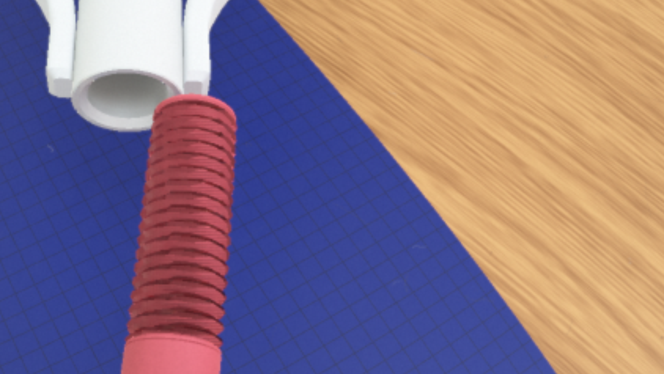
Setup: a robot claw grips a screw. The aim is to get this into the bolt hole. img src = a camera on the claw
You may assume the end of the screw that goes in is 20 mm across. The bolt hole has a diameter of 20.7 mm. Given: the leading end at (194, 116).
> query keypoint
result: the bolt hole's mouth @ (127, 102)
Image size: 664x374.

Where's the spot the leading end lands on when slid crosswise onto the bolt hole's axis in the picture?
(126, 138)
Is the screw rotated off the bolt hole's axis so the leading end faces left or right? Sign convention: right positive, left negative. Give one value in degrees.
+5
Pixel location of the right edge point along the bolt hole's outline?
(168, 102)
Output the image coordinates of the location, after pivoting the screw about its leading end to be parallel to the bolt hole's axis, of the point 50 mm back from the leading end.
(197, 323)
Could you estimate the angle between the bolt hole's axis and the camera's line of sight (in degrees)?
55 deg
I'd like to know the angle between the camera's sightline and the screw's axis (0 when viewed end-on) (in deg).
57 deg
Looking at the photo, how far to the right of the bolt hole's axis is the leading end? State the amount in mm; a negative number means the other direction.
+16.2
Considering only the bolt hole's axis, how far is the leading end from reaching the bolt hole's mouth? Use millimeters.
10.7 mm
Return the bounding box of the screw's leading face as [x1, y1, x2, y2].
[156, 93, 233, 137]
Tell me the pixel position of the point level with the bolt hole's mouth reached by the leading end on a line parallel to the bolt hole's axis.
(193, 79)
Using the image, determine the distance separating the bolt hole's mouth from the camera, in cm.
19.3 cm
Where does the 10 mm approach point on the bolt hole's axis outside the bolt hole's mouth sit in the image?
(126, 135)
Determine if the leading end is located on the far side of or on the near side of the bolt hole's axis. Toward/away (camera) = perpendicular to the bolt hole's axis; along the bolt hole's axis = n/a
Near side
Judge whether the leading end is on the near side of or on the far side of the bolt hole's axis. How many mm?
Near side, 9.8 mm
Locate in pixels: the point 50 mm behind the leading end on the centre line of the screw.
(175, 322)
